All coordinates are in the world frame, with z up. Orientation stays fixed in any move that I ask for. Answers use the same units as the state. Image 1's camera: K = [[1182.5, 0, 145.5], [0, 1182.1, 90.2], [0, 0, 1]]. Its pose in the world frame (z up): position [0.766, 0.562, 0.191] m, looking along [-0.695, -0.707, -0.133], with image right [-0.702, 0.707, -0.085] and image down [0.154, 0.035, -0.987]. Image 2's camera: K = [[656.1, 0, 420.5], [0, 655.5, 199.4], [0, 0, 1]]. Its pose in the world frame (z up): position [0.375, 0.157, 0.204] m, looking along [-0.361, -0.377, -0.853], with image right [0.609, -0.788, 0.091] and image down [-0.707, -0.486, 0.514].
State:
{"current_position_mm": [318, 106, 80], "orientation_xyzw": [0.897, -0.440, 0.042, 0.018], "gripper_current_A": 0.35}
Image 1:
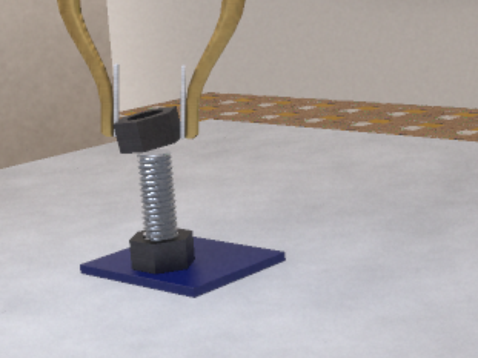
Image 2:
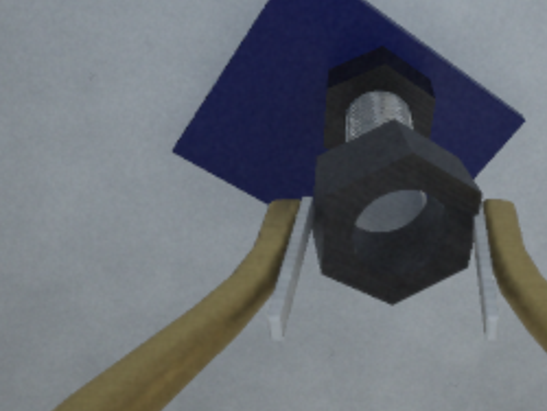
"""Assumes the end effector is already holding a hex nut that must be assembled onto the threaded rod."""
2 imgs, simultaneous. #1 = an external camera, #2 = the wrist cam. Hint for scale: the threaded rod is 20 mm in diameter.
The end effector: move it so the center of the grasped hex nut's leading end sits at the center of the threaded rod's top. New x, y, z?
[313, 102, 75]
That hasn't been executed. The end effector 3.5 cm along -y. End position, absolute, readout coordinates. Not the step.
[318, 71, 80]
